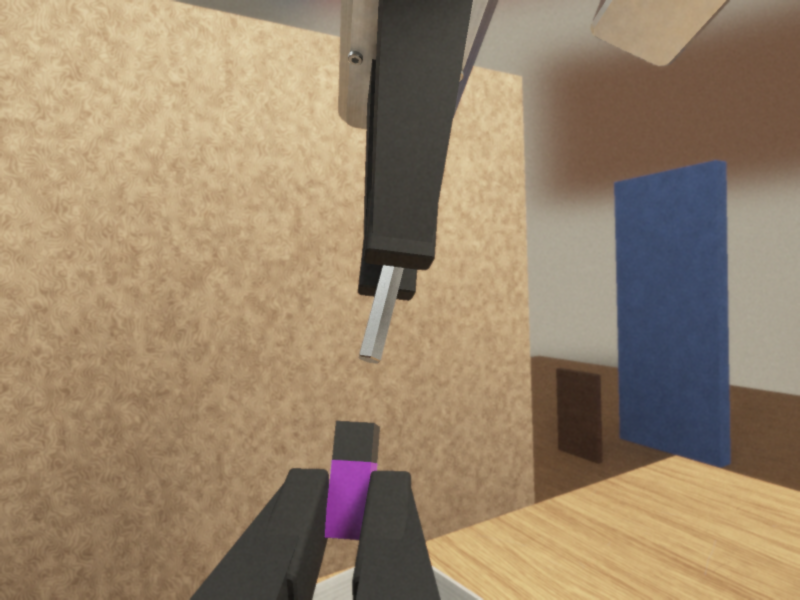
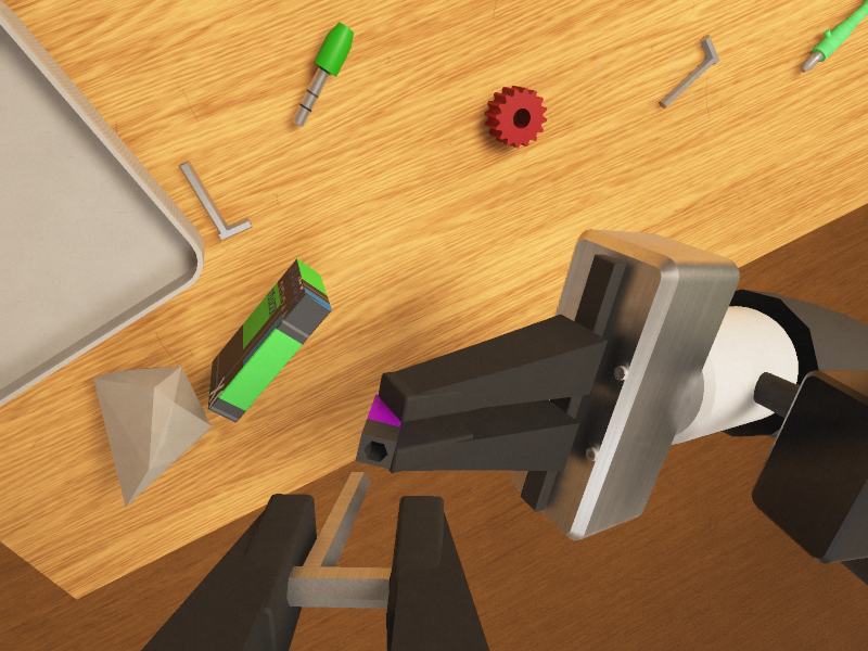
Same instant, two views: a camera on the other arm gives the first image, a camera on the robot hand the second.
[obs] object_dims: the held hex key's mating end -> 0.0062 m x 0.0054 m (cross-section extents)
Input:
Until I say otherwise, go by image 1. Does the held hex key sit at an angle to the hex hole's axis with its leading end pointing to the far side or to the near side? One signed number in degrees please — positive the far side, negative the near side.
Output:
-2
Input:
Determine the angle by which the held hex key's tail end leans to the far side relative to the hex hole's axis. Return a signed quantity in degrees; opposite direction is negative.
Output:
+2
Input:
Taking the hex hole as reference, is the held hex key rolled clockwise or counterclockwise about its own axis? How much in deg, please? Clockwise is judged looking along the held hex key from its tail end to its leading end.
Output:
17° counterclockwise
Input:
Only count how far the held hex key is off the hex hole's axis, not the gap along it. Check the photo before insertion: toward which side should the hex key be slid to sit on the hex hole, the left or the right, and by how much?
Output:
The left, 1 mm
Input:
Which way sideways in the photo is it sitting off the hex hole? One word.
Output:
right
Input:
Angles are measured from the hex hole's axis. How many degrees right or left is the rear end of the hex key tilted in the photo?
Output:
9° right.
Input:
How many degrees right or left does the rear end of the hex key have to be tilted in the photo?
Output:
9° left.
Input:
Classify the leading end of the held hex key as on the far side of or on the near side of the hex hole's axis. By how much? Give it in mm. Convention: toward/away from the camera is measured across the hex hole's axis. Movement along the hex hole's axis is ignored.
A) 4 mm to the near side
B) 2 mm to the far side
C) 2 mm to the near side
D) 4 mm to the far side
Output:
B
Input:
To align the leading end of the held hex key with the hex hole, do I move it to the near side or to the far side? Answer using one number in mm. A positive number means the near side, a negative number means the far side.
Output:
+2
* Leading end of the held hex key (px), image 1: [369, 360]
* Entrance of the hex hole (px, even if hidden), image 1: [358, 423]
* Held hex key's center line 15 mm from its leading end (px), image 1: [383, 304]
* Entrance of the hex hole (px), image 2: [375, 451]
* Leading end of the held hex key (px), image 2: [358, 481]
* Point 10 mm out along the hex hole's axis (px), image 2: [369, 473]
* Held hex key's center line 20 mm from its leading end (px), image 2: [338, 524]
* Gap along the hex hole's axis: 16 mm
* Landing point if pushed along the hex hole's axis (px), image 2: [369, 447]
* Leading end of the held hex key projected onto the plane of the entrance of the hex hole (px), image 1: [363, 424]
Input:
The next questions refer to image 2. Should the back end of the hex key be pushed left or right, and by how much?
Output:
Right, 4°
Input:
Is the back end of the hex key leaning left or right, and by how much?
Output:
Left, 4°
